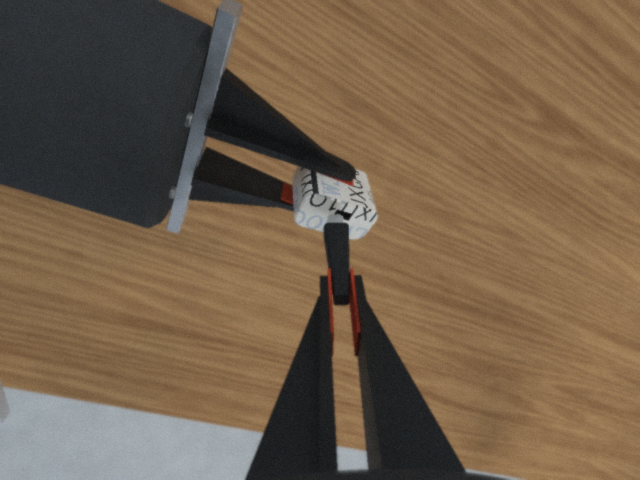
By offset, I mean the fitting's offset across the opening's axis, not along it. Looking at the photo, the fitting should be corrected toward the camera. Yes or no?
No
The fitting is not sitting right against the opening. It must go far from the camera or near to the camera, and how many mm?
Far from the camera, by 2 mm.
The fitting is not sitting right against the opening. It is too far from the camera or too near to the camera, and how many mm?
Too near to the camera, by 2 mm.
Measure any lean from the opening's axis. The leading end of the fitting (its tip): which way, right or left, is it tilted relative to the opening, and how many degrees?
Right, 3°
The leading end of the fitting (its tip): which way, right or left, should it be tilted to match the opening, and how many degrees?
Left, 3°
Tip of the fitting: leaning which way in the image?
Right
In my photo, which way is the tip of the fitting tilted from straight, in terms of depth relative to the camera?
Away from the camera
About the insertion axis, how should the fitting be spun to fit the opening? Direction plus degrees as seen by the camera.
CW 25°
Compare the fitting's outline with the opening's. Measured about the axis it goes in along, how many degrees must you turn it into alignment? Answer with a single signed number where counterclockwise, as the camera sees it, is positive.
-25 degrees
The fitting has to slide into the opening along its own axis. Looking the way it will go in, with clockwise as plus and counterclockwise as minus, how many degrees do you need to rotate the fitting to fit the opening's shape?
+25°
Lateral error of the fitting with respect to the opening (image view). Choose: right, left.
Left
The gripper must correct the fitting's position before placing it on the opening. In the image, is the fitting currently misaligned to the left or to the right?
To the left
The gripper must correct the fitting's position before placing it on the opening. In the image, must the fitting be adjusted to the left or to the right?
To the right
